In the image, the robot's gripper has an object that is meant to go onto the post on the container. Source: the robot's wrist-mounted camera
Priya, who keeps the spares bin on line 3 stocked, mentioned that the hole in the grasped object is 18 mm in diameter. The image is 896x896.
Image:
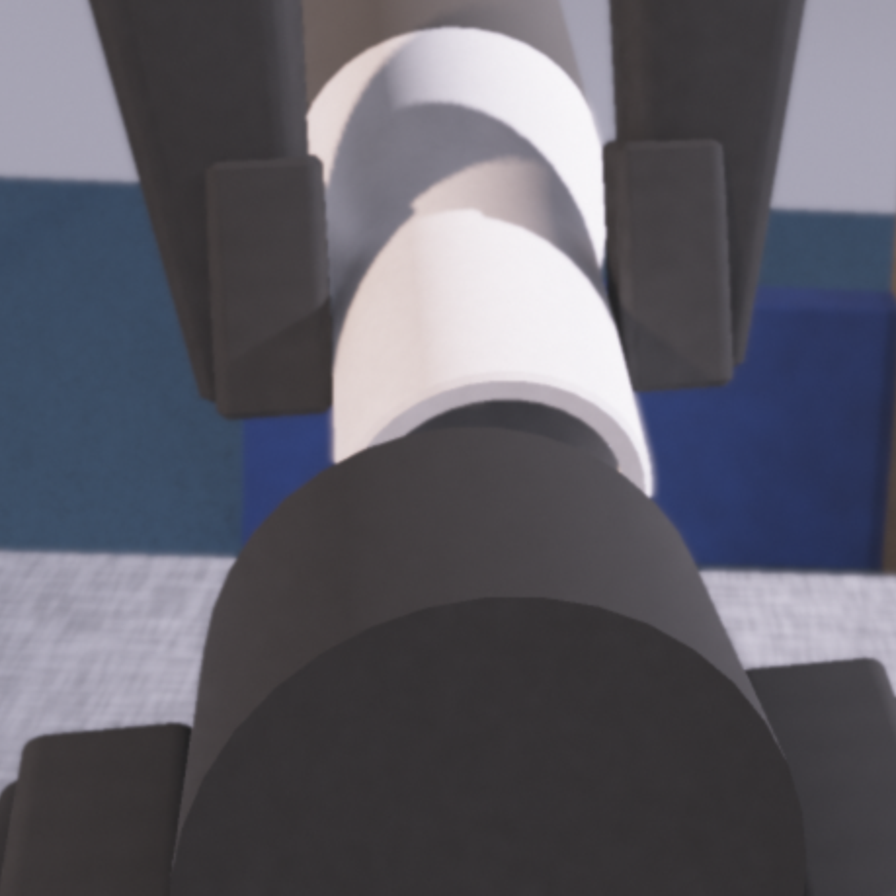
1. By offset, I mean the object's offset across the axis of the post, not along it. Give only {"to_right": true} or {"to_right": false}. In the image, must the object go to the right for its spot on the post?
{"to_right": true}
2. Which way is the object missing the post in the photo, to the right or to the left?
It's missing it to the left.
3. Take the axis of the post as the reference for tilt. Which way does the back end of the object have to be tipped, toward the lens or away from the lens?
Away from the lens
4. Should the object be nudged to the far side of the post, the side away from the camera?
Yes
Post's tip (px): [496, 504]
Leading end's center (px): [462, 666]
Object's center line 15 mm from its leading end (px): [490, 851]
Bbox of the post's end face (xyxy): [337, 375, 651, 625]
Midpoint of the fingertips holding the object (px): [470, 759]
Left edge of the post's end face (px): [338, 527]
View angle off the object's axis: 26 degrees
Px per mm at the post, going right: 18.3
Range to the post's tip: 11.1 cm
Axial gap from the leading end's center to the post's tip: 23 mm
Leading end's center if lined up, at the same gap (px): [540, 815]
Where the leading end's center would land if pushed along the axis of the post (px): [431, 368]
